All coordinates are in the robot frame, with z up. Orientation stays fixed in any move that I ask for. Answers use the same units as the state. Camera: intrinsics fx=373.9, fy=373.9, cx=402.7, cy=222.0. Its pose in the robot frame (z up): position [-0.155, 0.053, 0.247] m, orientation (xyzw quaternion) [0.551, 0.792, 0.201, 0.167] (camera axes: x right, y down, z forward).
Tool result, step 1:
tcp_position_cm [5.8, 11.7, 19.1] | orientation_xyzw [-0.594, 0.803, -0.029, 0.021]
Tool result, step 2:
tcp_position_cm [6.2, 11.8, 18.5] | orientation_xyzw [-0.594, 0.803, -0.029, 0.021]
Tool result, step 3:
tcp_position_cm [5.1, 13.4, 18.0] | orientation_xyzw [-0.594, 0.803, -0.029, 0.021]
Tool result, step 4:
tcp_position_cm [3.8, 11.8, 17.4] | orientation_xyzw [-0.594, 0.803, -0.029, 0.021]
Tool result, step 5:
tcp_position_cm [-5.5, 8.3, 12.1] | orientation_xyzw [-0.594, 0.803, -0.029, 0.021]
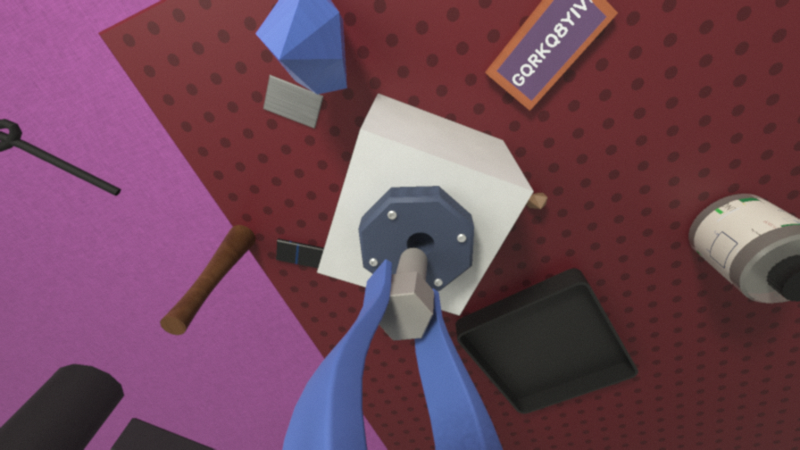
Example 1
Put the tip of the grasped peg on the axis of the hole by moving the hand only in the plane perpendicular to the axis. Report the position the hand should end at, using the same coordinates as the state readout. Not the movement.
[-6.2, 8.4, 12.1]
